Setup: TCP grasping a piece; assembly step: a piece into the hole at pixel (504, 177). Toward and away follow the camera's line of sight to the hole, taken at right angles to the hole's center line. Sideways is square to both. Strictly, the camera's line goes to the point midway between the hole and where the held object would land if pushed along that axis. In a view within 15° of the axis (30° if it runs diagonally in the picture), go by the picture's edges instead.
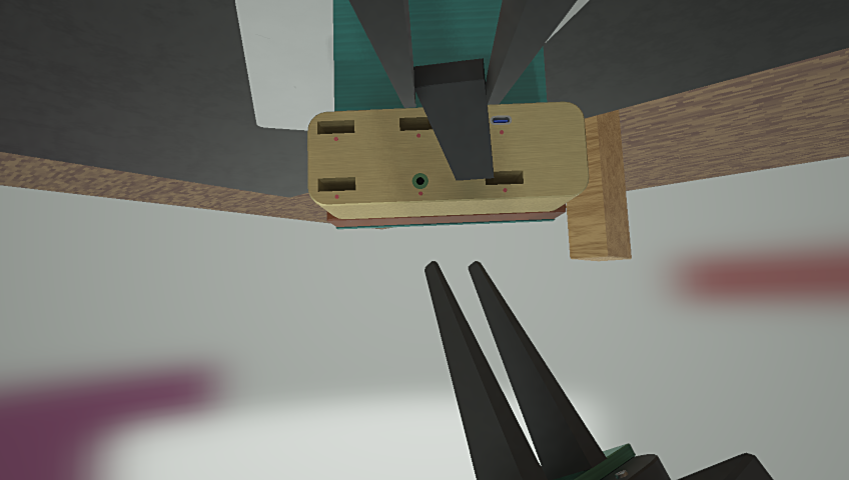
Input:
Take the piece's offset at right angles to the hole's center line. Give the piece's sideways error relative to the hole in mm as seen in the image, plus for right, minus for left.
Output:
-13 mm
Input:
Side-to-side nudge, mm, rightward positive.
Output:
13 mm
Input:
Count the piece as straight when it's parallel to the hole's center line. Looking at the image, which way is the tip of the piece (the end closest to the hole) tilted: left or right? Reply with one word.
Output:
right
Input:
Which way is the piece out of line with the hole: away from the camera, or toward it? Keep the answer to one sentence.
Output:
It is out of line toward the camera.
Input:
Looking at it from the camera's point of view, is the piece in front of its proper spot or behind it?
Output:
front
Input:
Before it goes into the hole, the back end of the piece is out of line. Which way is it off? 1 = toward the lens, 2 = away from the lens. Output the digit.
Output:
1
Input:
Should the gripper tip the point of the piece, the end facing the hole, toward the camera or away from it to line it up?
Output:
Toward the camera
